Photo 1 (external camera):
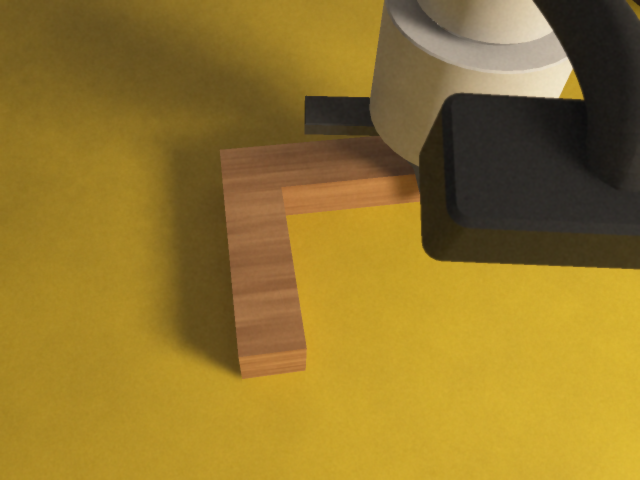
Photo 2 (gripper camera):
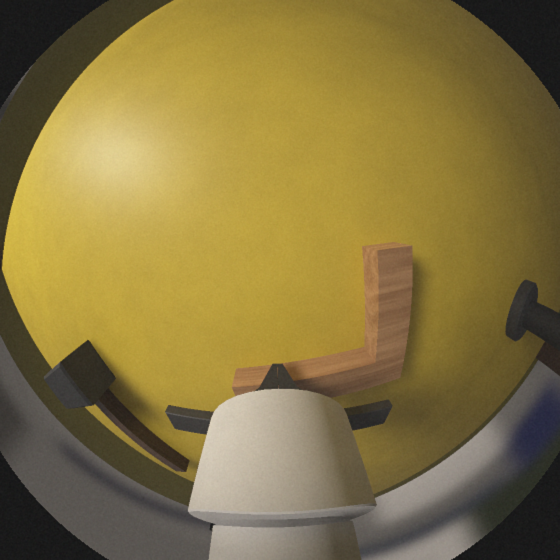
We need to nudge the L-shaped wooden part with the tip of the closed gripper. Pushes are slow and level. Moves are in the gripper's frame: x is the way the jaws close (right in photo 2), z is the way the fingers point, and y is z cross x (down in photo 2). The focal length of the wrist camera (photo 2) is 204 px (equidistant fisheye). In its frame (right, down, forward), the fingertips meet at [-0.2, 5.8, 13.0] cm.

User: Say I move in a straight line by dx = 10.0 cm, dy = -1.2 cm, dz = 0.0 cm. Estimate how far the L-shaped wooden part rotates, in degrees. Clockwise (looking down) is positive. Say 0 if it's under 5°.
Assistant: 0
